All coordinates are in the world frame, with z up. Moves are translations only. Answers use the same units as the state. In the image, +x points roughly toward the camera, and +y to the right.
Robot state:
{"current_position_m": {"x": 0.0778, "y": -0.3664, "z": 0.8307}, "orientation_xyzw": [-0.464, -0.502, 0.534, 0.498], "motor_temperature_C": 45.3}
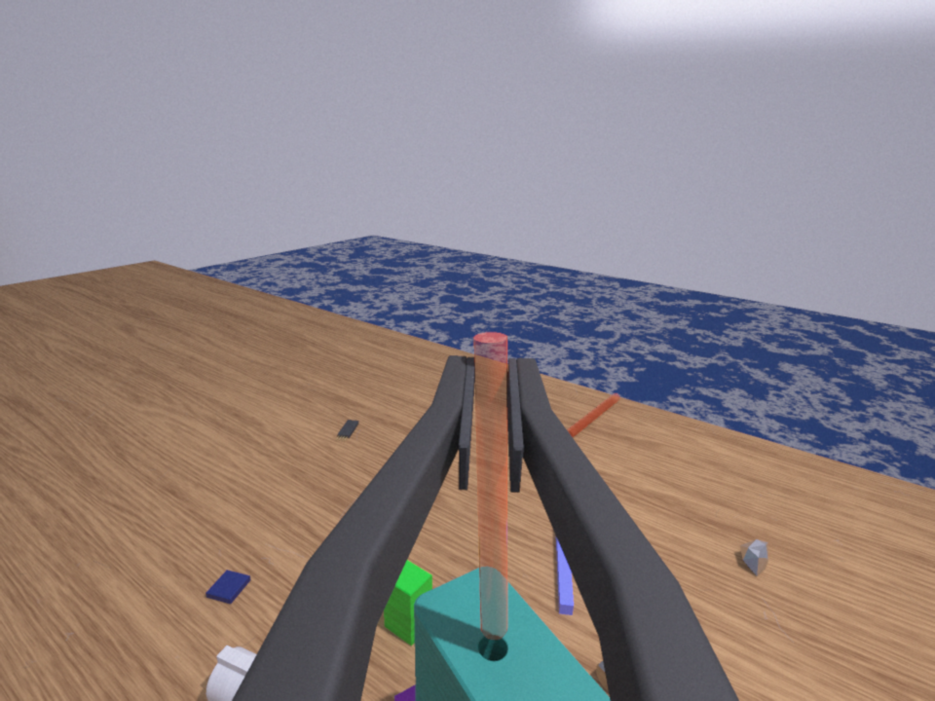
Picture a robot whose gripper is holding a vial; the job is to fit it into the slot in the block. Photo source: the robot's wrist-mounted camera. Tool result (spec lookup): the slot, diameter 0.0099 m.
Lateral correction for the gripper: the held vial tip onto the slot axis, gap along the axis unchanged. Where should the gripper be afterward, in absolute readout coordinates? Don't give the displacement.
{"x": 0.0785, "y": -0.3664, "z": 0.8307}

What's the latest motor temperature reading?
45.3 C
